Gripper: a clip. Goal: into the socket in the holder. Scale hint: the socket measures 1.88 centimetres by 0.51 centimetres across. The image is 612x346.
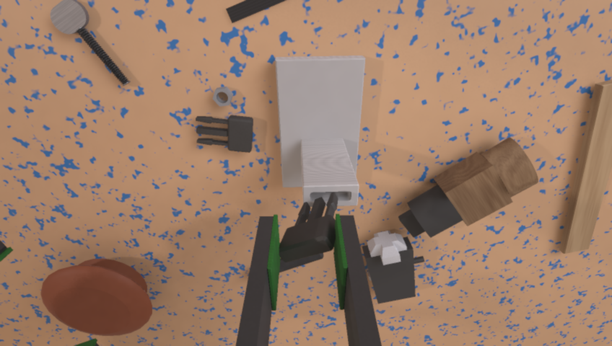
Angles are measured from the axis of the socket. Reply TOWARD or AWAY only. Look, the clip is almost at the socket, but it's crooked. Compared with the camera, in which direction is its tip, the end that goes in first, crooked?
AWAY

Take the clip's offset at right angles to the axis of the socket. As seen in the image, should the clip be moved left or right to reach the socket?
Right

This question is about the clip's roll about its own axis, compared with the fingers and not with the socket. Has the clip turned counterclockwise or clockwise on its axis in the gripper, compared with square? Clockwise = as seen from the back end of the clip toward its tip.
Counterclockwise

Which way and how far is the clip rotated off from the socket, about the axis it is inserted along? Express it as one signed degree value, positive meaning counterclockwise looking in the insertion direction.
+29.5°

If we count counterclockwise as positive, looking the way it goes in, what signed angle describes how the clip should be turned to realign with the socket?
-29.5°
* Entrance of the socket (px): [330, 196]
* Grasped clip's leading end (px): [320, 200]
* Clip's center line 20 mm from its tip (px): [311, 229]
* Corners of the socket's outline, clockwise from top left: [310, 192], [351, 191], [351, 200], [310, 201]
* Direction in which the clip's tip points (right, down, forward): [0.23, -0.48, 0.85]
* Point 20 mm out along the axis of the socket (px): [335, 224]
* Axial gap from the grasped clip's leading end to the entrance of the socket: 2.2 mm
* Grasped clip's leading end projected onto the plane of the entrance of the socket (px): [320, 198]
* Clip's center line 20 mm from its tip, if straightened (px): [324, 230]
